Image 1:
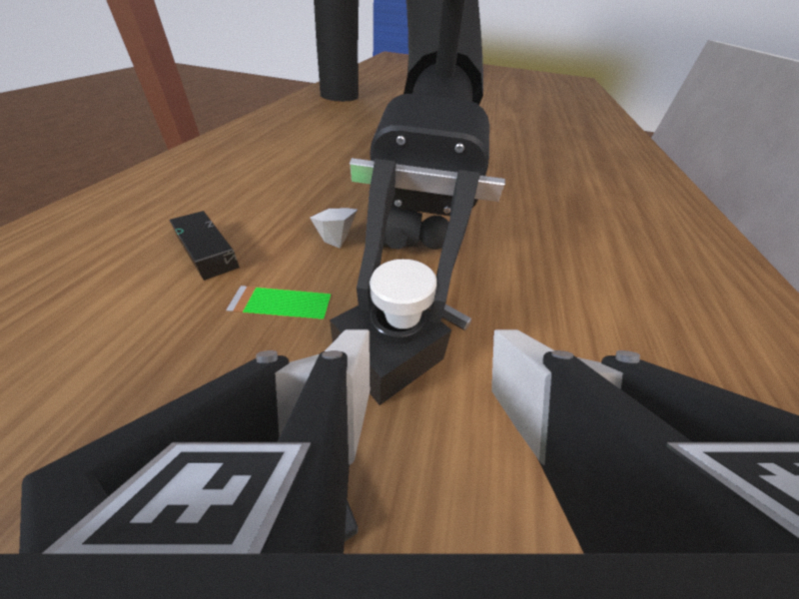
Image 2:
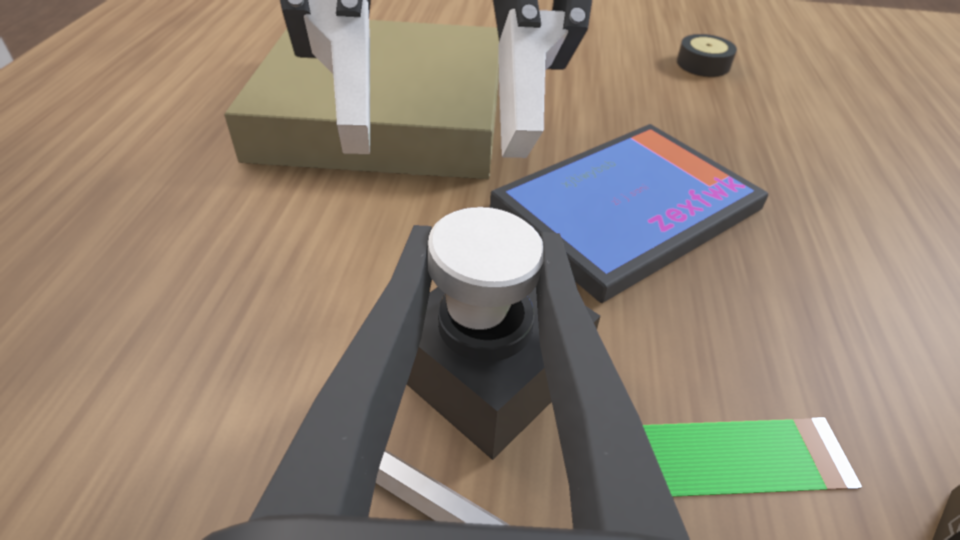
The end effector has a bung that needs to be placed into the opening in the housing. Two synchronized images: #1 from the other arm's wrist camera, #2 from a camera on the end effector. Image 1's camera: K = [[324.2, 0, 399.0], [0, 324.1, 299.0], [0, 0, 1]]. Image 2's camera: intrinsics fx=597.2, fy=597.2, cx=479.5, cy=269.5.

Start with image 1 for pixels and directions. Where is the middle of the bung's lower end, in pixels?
(403, 315)

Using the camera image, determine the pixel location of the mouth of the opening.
(397, 315)

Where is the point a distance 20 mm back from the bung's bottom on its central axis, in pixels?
(403, 285)

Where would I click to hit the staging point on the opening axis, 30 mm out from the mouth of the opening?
(402, 268)

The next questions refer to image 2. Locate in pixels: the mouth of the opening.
(486, 310)

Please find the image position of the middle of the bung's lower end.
(476, 306)

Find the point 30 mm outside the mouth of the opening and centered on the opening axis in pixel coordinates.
(491, 230)

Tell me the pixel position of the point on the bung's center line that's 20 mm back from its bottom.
(485, 254)

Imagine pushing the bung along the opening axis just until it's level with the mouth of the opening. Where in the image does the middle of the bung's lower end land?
(476, 308)

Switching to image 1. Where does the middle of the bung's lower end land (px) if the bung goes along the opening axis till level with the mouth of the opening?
(403, 316)

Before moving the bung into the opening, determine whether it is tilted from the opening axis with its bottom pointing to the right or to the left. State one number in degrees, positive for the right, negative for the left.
5

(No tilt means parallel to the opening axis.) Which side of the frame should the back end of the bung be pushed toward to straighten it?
Right

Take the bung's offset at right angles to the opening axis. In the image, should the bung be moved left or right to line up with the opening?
Left

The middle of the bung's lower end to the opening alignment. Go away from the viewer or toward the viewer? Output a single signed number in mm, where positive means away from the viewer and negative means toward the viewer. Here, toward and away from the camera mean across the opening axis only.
0.8

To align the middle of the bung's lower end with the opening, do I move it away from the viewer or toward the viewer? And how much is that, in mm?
away, 0.8 mm

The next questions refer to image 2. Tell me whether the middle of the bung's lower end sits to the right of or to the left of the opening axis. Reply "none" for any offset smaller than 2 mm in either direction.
left

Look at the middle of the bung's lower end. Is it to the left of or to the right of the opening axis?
left

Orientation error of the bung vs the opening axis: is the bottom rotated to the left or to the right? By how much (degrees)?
left, 5 degrees

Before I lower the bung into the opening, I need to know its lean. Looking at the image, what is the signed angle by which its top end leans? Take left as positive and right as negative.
-5°
